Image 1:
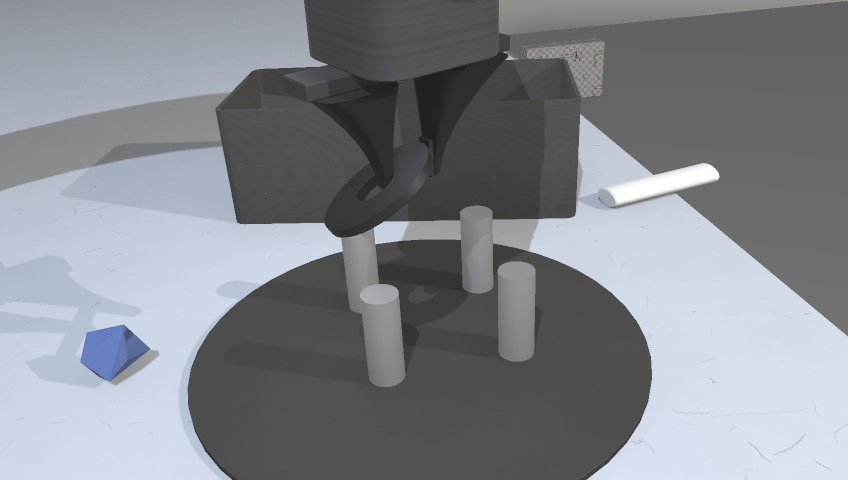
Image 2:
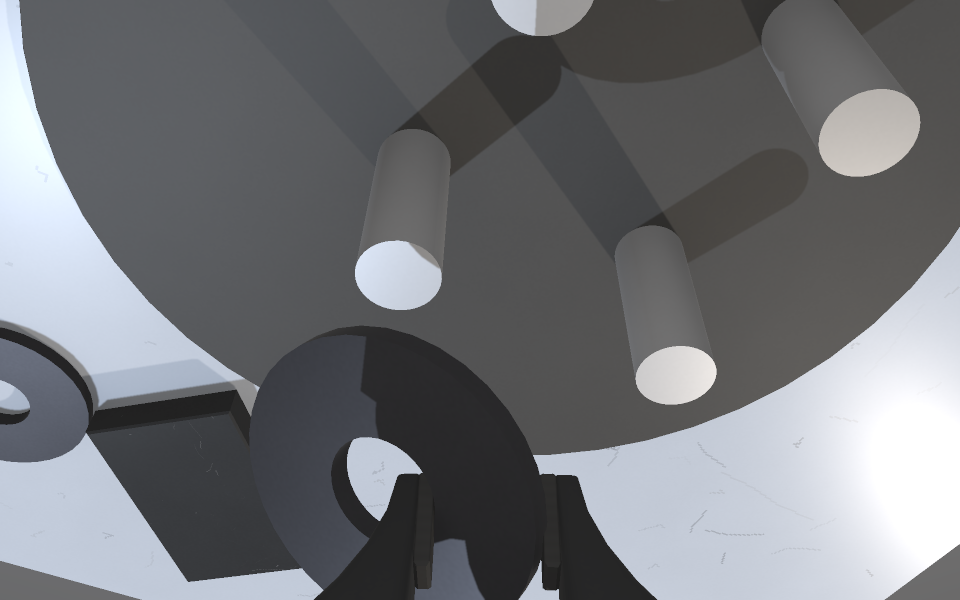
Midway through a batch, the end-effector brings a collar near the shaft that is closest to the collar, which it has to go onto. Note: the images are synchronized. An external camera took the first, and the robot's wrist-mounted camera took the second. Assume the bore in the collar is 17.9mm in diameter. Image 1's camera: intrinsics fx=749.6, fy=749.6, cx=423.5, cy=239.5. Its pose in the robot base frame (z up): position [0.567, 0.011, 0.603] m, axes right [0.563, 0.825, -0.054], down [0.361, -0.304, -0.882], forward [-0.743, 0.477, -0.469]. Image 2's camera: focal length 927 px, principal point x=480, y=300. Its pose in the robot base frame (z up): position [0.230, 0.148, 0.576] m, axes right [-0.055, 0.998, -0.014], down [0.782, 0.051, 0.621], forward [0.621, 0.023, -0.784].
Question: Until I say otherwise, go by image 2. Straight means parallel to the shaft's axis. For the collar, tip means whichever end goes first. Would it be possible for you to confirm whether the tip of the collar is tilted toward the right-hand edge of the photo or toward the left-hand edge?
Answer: It is tilted toward the right-hand edge.

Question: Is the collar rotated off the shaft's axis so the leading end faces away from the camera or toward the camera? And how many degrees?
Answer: away, 13°

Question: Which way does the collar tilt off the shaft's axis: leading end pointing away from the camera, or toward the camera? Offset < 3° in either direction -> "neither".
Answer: away

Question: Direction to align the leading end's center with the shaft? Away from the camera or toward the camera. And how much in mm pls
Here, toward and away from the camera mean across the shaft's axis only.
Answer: toward, 2.8 mm

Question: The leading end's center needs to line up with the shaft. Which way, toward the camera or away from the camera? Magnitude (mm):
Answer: toward, 2.8 mm
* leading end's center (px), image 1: x=381, y=192
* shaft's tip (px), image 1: x=379, y=293
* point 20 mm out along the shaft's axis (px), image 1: x=375, y=251
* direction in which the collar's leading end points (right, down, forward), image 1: [0.57, 0.70, 0.44]
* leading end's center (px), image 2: x=396, y=480
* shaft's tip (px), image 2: x=398, y=276
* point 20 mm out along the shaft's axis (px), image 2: x=388, y=347
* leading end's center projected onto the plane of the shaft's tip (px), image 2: x=417, y=290
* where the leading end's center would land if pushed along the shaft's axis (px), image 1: x=390, y=294

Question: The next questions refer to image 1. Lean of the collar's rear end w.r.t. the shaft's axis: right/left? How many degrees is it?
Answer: left, 32°

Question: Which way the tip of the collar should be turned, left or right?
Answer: It should be turned to the left.

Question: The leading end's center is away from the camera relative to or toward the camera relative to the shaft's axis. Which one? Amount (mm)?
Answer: toward, 1.0 mm

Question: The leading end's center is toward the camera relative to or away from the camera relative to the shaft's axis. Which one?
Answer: toward

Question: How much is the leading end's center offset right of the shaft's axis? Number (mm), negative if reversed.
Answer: 4.6

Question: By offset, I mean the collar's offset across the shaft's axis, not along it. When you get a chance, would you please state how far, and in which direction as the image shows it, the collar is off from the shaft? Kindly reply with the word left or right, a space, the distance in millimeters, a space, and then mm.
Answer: right 4.6 mm
